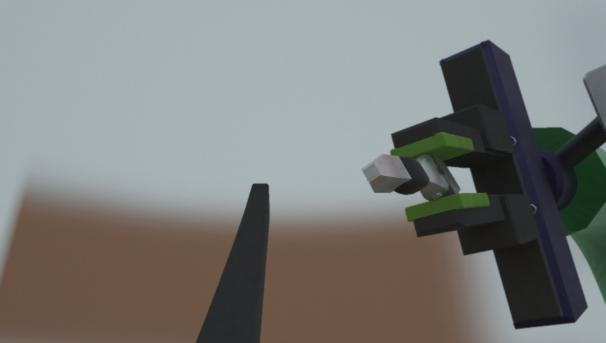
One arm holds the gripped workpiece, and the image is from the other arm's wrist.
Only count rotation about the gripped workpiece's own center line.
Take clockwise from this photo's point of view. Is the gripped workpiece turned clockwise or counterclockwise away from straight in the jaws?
counterclockwise

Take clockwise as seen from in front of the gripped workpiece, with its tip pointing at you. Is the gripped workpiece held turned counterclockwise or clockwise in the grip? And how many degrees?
counterclockwise, 16.4°
